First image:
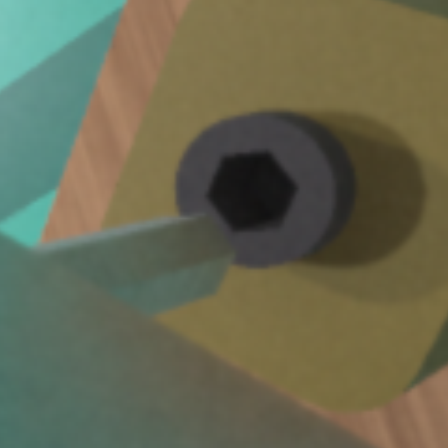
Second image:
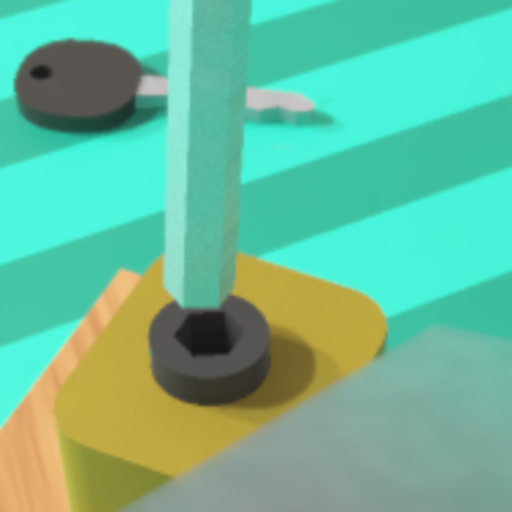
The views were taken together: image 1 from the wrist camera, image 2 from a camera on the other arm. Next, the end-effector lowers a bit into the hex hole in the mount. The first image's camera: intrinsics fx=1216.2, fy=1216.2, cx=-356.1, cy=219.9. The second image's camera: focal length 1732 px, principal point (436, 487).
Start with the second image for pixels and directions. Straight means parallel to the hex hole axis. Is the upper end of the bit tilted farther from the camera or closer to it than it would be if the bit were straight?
farther
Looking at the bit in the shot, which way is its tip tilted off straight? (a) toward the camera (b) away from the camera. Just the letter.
a
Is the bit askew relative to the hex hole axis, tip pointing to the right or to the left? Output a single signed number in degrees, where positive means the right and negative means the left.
-5
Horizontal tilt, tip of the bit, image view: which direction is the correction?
Right
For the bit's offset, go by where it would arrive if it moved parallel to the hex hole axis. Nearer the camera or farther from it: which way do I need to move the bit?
Farther from it.
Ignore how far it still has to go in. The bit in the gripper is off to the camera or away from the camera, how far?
To the camera, 4 mm.
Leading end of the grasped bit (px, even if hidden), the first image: (191, 254)
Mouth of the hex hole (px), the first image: (250, 192)
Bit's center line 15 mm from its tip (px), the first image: (113, 276)
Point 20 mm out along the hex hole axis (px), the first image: (139, 223)
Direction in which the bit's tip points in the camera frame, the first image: [0.70, -0.09, 0.70]
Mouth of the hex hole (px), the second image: (209, 333)
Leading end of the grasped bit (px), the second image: (199, 290)
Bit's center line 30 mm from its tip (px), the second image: (209, 52)
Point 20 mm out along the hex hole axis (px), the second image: (200, 199)
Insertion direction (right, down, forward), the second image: [-0.06, 0.63, 0.77]
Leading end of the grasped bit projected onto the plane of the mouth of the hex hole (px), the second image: (203, 358)
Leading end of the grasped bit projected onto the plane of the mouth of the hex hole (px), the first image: (247, 235)
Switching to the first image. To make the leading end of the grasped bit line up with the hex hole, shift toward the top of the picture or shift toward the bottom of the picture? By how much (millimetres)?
Up, 4 mm
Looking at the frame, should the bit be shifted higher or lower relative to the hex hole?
Higher
